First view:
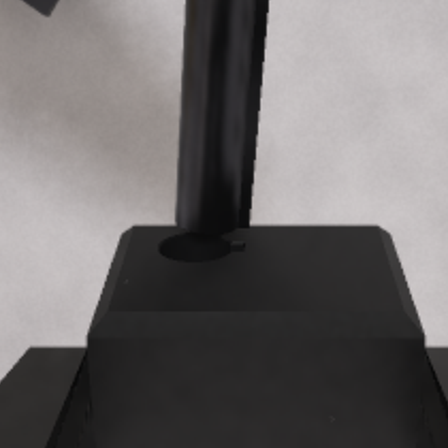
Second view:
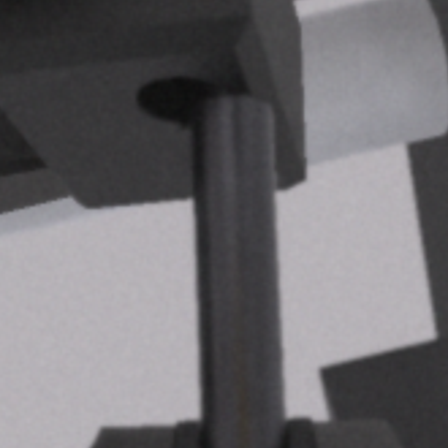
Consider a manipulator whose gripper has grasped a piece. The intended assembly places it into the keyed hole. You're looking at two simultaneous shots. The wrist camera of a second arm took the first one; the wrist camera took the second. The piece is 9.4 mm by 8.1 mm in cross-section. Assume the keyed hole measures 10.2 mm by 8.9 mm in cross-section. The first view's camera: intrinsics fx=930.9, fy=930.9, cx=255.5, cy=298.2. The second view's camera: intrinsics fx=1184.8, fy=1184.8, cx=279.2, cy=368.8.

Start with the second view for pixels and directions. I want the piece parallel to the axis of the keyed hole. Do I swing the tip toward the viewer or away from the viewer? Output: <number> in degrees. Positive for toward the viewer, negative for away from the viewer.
-5
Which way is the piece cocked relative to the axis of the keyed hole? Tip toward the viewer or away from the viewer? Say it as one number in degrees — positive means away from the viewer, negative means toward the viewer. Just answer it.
-5
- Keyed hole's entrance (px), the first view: [195, 246]
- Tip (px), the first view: [206, 223]
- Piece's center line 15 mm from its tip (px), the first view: [214, 106]
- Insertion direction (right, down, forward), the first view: [0.00, 0.90, 0.44]
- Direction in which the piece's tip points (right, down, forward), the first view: [-0.08, 0.89, 0.44]
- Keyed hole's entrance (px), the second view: [181, 100]
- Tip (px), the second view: [231, 111]
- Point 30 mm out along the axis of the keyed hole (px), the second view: [182, 392]
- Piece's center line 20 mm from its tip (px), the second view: [238, 306]
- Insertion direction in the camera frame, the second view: [-0.03, -0.96, 0.28]
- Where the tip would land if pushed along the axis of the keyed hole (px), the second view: [230, 101]
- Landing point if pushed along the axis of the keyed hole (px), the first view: [207, 231]
